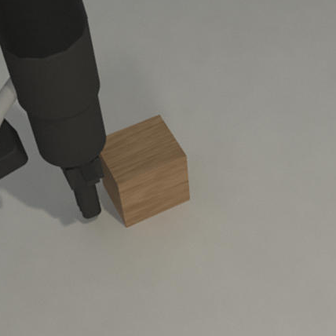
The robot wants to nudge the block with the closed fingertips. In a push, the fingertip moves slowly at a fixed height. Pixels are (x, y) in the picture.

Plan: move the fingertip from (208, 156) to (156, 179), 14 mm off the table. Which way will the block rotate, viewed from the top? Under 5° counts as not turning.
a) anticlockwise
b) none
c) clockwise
b
